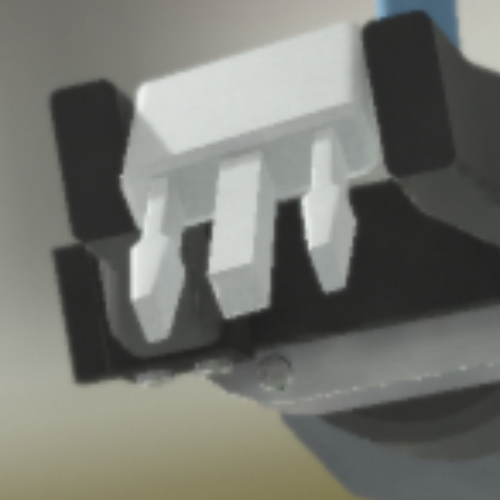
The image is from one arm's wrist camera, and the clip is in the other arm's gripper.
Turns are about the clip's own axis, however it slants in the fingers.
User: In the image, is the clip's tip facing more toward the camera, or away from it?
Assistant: Toward
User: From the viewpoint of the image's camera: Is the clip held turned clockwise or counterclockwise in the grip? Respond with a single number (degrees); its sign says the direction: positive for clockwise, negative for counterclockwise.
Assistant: -5
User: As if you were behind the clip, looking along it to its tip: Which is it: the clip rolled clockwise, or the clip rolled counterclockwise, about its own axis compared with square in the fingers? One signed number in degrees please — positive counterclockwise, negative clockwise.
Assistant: -5
